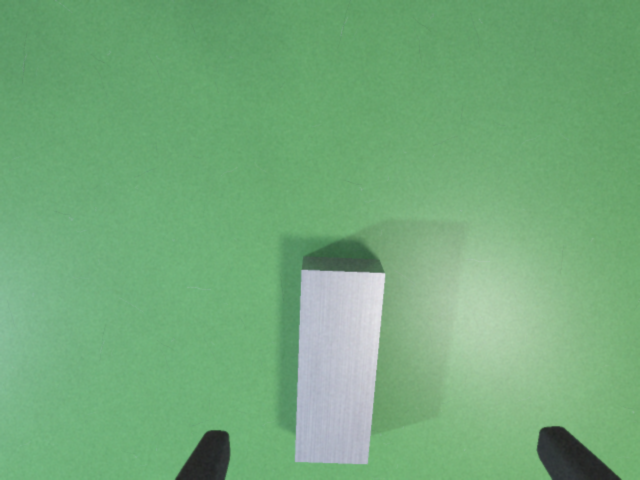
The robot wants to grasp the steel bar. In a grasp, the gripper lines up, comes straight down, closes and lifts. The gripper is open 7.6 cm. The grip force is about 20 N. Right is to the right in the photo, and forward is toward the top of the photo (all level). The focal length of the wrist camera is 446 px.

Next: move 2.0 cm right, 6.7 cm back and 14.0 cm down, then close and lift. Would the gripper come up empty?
Yes

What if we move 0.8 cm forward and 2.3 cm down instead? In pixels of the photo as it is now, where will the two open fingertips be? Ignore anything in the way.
[243, 362] and [504, 359]

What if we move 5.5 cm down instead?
[258, 335] and [466, 333]

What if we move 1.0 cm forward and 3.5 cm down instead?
[249, 338] and [490, 335]

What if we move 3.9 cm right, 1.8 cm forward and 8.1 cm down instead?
[361, 265] and [547, 263]

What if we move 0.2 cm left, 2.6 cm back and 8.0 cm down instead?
[263, 361] and [438, 359]

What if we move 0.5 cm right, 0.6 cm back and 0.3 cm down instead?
[252, 452] and [548, 449]
